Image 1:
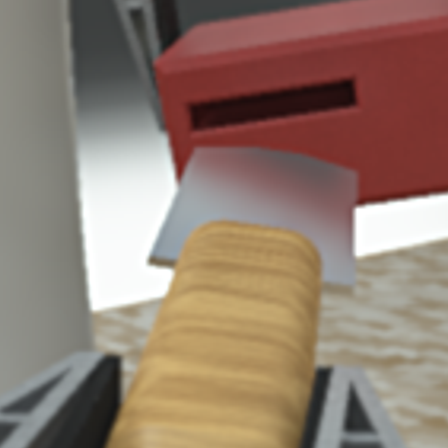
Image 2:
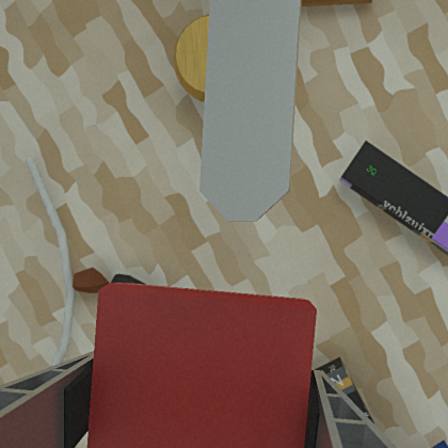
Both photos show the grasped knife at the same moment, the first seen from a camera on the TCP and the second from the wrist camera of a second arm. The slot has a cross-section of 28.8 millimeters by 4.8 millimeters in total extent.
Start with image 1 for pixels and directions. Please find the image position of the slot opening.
(272, 106)
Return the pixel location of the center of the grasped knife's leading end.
(278, 152)
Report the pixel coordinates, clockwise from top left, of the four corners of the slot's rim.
(187, 105), (353, 79), (357, 107), (192, 132)
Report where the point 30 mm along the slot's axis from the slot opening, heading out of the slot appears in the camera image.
(255, 137)
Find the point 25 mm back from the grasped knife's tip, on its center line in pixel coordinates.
(270, 189)
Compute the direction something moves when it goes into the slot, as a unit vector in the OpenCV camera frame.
[0.04, -0.23, 0.97]
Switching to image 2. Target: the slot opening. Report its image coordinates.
(241, 293)
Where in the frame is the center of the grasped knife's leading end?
(242, 221)
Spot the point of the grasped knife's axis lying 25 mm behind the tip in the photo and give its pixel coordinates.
(247, 127)
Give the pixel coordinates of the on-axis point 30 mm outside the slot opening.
(251, 177)
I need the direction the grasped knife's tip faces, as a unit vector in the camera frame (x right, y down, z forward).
[-0.06, 1.00, 0.02]
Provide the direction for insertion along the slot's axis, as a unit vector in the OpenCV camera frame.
[-0.09, 0.99, 0.05]
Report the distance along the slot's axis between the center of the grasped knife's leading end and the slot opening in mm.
19 mm
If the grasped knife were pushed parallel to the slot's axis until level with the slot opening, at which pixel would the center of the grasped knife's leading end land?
(235, 293)
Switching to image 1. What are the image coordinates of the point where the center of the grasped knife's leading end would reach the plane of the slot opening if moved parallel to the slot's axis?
(287, 132)
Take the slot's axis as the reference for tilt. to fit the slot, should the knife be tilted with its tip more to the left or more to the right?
right
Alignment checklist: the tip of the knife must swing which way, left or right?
right
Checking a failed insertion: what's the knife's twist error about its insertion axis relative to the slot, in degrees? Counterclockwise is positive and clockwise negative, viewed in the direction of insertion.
-17.9°
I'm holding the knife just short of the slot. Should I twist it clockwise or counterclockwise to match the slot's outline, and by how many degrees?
Counterclockwise, 17.9 degrees.
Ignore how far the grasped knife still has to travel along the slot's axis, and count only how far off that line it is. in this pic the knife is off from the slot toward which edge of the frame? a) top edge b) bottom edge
b
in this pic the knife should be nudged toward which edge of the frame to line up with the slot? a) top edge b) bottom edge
a
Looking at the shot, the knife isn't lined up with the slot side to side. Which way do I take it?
Left
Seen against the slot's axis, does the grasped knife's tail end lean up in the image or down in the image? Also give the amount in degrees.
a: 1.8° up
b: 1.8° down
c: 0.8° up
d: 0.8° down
b
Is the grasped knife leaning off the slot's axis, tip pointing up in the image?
Yes
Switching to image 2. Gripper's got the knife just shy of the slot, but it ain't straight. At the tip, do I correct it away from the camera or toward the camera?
Away
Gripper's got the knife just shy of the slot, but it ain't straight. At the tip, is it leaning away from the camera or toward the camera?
Toward
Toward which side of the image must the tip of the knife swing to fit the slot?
Left
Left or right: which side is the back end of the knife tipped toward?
Left
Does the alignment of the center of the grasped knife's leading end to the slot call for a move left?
No
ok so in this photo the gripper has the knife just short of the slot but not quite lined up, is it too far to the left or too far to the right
too far to the left
